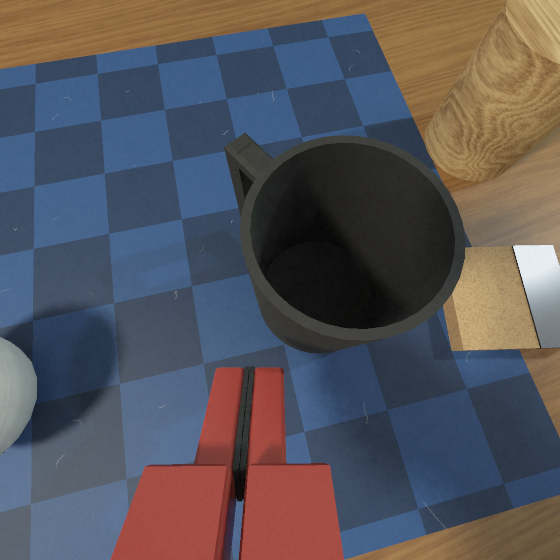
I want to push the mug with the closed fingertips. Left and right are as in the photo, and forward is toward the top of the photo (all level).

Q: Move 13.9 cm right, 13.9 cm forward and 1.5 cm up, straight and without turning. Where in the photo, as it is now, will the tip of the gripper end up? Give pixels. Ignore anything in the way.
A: [546, 76]

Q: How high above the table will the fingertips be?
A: 7.9 cm

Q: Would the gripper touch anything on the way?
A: Yes.
